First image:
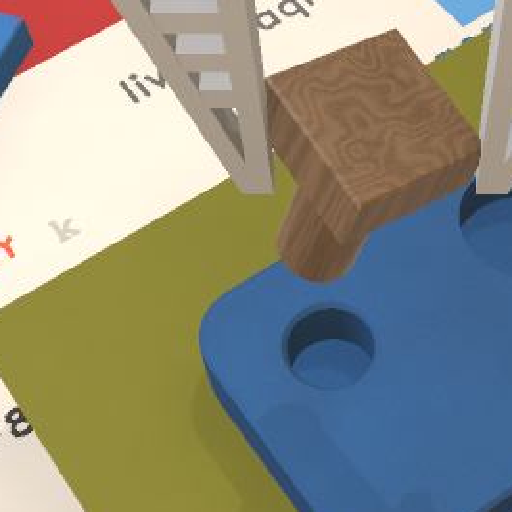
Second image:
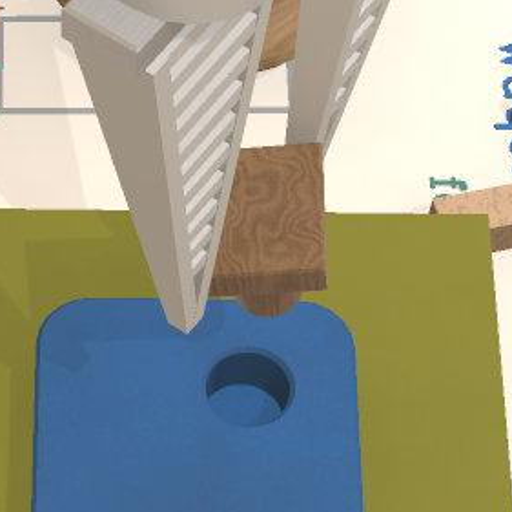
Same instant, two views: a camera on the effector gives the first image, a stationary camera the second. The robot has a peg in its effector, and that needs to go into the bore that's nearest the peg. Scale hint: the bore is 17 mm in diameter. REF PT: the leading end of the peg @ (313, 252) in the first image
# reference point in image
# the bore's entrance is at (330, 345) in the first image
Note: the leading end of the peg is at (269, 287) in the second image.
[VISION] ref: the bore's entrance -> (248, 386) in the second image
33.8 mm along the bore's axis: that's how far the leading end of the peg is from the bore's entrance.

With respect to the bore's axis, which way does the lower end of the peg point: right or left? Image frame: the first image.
Left

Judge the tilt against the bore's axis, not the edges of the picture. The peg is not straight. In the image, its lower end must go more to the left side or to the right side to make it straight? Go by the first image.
right

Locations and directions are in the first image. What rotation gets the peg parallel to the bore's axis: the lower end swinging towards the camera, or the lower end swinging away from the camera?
Towards

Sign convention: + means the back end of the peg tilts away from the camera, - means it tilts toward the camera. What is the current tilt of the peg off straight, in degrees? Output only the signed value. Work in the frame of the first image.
-2

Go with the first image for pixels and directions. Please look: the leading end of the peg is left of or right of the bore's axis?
Left

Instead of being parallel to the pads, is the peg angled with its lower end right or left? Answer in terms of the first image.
Left
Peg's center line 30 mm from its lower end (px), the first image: (363, 146)
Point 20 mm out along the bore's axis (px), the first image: (326, 292)
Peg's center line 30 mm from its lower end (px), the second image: (257, 227)
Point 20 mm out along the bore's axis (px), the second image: (258, 333)
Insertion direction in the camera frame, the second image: [0.04, 0.42, 0.91]
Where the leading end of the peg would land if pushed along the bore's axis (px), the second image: (251, 379)
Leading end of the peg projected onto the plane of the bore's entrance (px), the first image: (321, 346)

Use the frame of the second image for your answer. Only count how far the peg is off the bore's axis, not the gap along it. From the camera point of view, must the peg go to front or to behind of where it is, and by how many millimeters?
To front, 1.7 mm

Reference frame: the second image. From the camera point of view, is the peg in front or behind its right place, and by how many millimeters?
Behind, 1.7 mm
